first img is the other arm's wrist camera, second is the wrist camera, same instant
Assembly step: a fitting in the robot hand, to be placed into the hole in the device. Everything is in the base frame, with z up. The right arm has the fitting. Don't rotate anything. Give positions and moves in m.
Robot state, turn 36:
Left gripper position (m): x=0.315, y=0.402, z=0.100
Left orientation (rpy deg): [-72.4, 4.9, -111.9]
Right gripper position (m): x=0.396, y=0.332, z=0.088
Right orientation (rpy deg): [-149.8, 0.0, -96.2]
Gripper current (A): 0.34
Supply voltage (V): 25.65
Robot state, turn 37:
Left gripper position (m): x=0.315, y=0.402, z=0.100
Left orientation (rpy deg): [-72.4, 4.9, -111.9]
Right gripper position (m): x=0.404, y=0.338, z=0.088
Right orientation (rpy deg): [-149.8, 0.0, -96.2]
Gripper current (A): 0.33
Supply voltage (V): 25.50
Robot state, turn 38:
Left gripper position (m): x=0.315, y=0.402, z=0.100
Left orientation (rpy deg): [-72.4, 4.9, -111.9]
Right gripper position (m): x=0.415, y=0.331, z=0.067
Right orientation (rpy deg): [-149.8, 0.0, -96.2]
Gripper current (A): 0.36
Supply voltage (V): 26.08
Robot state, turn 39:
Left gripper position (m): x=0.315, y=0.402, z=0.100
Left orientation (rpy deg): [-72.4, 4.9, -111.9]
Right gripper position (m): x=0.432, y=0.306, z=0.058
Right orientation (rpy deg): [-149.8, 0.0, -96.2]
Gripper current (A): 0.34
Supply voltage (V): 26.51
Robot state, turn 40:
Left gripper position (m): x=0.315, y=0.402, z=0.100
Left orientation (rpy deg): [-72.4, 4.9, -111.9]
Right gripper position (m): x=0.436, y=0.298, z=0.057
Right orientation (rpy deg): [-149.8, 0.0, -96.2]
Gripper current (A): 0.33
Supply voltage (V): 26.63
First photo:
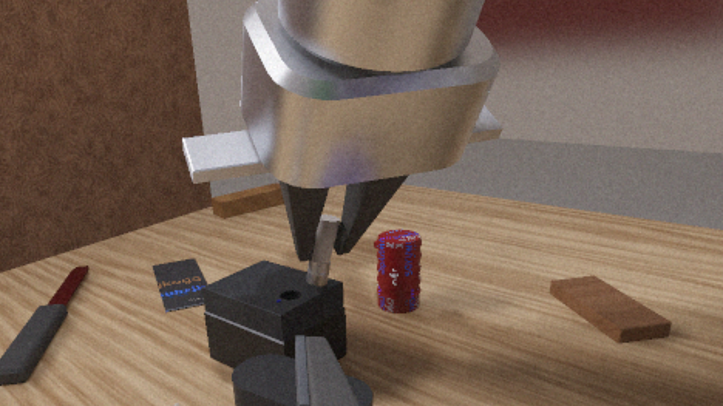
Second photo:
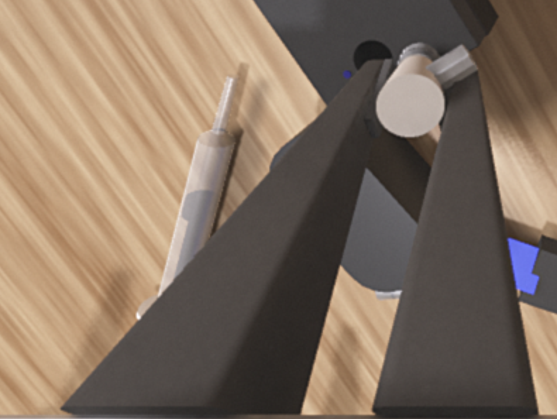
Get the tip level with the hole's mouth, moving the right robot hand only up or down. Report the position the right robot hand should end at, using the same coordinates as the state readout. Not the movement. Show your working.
Now at x=0.436, y=0.298, z=0.057
Move by x=0.000, y=0.000, z=-0.004
x: 0.436 + 0.000 = 0.436
y: 0.298 + 0.000 = 0.298
z: 0.057 - 0.004 = 0.053
Final answer: x=0.436, y=0.298, z=0.053
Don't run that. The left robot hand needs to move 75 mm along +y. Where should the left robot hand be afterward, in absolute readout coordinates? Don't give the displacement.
x=0.315, y=0.477, z=0.100
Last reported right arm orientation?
[-149.8, 0.0, -96.2]
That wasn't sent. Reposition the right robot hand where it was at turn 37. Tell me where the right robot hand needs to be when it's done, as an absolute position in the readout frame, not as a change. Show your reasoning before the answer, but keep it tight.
Now at x=0.436, y=0.298, z=0.057
Move by x=-0.032, y=0.040, z=0.031
x: 0.436 - 0.032 = 0.404
y: 0.298 + 0.040 = 0.338
z: 0.057 + 0.031 = 0.088
Final answer: x=0.404, y=0.338, z=0.088
